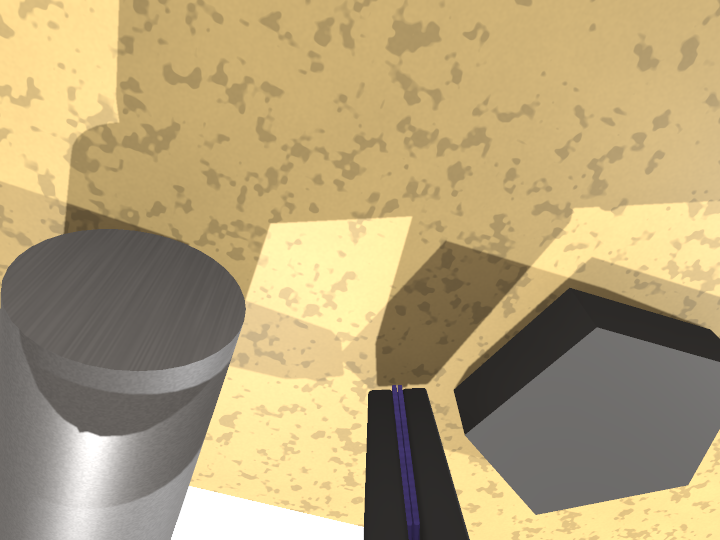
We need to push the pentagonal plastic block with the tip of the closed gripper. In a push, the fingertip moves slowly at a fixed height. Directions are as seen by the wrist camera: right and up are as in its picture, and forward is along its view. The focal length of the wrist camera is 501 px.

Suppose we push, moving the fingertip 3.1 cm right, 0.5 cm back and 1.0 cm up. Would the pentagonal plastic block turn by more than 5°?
Yes.
